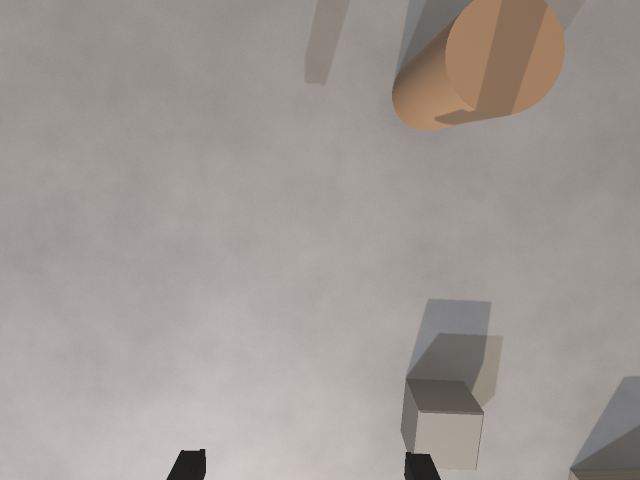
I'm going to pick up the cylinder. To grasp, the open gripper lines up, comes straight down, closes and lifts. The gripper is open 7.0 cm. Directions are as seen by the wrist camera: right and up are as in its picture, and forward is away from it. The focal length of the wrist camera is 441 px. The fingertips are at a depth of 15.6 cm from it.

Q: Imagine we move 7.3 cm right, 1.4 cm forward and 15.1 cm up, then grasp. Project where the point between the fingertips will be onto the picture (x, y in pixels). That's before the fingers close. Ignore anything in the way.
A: [496, 50]

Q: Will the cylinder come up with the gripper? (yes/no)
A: yes
